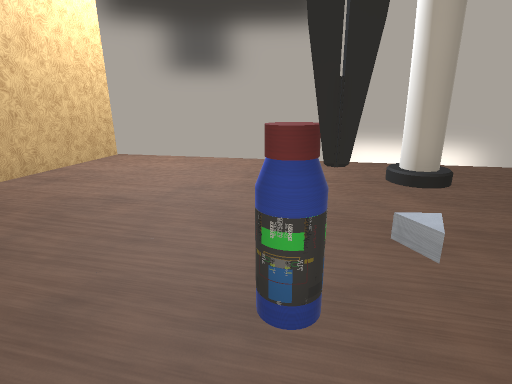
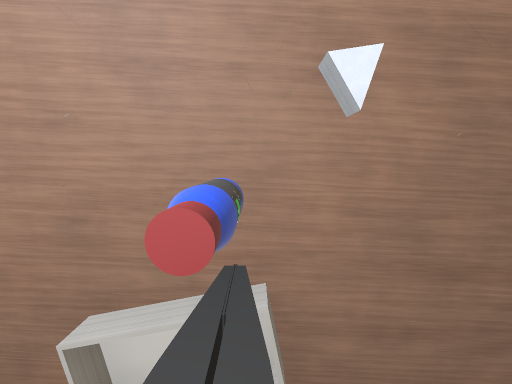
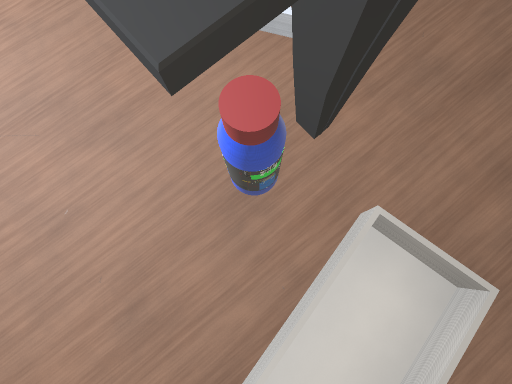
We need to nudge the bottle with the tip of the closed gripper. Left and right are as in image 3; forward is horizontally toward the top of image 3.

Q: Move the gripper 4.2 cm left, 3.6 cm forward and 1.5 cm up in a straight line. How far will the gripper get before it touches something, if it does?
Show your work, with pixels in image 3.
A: Path of the gripper's tip: [311, 125] to [225, 41]
Height above the table: 9.1 cm to 10.6 cm
After 1.0 cm, a finger hits the bottle at [279, 95].
Answer: About 1.0 cm
